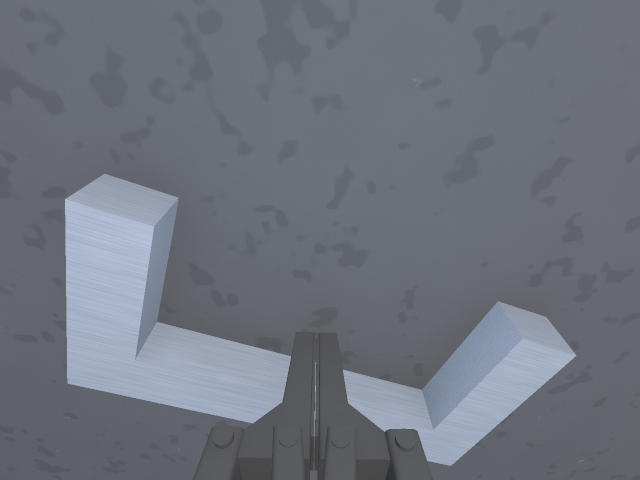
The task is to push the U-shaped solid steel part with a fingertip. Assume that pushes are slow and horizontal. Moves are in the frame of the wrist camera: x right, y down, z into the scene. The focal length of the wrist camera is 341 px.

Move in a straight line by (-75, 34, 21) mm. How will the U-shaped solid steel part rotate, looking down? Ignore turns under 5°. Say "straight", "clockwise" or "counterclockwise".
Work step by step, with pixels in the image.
The push goes from (316, 350) to (128, 418).
In the image, it goes mostly left.
The center of mass is at (302, 369). Projected to the push's height, it's at (301, 376).
The push's line passes above the center of mass.
Pushing left, above the center of mass, turns it counterclockwise.
Answer: counterclockwise

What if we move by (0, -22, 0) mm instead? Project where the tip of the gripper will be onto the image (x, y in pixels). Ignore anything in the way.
(316, 284)

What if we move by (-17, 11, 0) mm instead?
(264, 383)

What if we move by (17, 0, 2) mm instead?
(364, 348)
